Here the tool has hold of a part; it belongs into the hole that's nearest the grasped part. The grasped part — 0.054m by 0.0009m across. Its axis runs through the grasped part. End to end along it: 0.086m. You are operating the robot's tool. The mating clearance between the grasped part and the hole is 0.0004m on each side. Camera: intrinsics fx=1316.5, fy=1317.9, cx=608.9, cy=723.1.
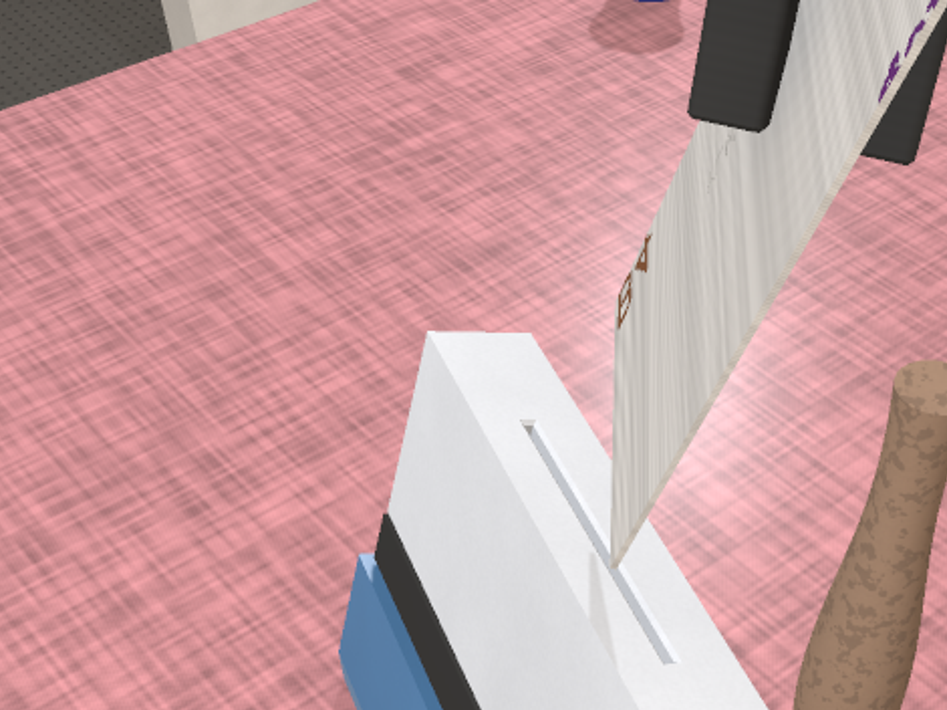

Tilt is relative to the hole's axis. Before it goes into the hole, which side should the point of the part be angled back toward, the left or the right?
It should be angled back toward the right.

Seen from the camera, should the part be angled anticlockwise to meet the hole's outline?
Yes

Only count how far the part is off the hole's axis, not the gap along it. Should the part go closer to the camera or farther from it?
Farther

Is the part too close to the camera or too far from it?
Too close

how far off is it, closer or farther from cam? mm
closer, 1.1 mm

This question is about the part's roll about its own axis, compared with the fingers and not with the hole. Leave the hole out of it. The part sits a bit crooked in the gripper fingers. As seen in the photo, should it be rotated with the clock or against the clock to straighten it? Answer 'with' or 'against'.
with

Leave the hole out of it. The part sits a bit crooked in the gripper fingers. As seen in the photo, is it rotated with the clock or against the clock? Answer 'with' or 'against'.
against

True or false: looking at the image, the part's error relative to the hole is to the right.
False

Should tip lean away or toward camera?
toward

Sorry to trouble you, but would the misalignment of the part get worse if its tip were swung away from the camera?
Yes

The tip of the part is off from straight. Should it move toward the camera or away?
toward
